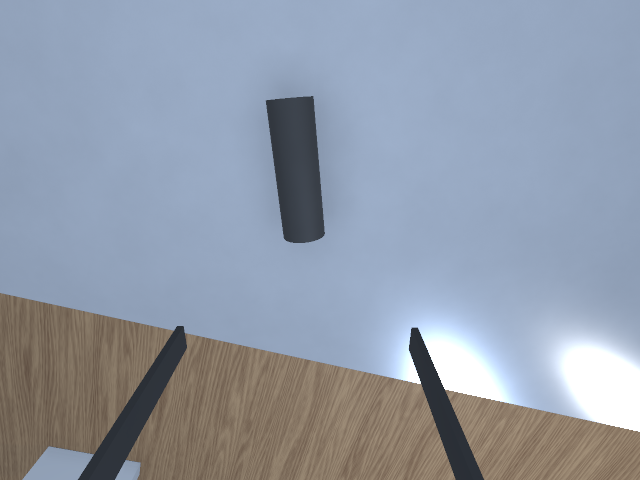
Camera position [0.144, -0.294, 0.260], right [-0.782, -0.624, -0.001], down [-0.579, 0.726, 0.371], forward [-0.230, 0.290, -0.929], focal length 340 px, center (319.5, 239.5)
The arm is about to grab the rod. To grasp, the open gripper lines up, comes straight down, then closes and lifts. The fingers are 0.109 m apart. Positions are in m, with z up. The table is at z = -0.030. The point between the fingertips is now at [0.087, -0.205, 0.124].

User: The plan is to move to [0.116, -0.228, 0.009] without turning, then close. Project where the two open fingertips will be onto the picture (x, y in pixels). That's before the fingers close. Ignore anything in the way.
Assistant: [224, 201] and [367, 202]

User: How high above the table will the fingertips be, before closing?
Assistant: 0.039 m

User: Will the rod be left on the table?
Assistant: Yes

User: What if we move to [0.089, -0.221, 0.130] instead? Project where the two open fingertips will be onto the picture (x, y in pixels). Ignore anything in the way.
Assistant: [196, 320] and [435, 322]

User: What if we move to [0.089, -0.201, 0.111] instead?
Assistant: [188, 323] and [396, 324]

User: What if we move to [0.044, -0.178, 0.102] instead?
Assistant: [239, 378] and [421, 379]
